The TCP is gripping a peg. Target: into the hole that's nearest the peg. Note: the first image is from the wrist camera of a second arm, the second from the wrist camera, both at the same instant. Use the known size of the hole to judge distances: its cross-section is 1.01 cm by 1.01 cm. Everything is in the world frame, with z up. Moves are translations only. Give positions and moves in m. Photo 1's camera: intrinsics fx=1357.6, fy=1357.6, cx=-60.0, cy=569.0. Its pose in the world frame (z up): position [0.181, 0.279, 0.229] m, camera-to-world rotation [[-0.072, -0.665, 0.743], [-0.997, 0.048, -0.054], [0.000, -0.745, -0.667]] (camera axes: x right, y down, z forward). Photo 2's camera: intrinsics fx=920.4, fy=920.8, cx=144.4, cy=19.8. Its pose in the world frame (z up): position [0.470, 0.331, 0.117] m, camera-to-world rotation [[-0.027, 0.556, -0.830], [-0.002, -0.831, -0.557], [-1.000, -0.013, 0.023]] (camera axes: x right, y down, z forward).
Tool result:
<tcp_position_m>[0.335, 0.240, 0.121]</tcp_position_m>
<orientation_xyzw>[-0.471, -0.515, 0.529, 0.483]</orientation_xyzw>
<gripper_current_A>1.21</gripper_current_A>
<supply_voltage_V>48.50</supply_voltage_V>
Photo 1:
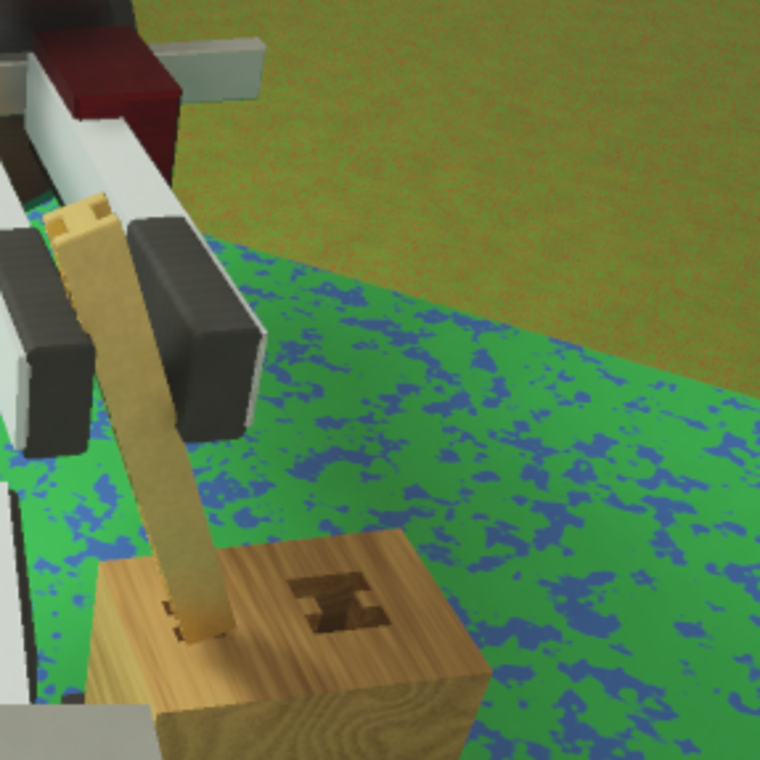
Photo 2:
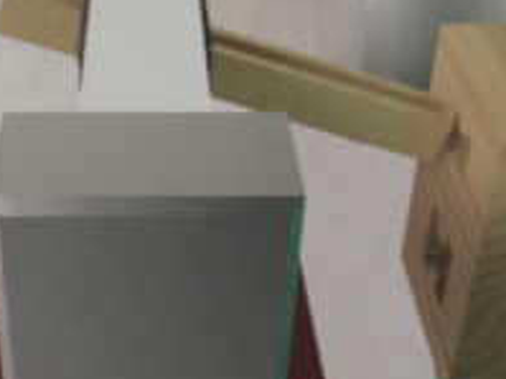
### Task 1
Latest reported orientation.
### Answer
[-0.471, -0.515, 0.529, 0.483]
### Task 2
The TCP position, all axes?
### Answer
[0.335, 0.240, 0.121]
